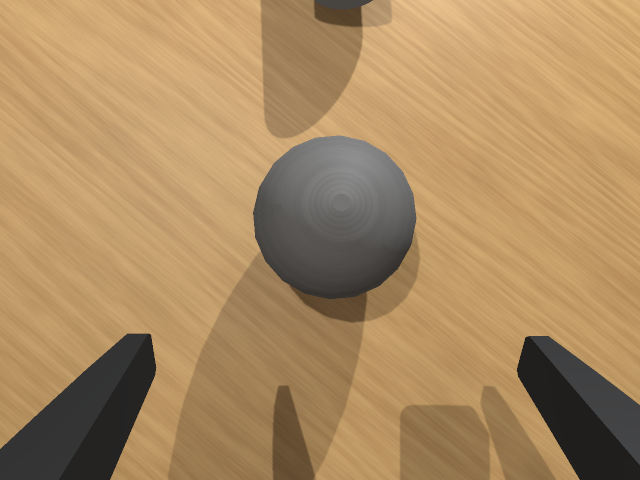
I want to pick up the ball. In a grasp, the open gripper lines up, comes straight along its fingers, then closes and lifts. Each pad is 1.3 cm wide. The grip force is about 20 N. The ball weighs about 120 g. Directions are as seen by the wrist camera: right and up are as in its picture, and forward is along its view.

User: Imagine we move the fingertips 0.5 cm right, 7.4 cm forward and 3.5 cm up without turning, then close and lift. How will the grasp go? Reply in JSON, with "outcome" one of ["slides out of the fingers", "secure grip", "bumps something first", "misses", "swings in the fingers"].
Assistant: {"outcome": "secure grip"}

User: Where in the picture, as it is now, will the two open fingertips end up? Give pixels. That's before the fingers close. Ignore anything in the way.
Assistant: (231, 224) and (453, 228)

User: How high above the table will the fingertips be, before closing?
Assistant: 4.3 cm
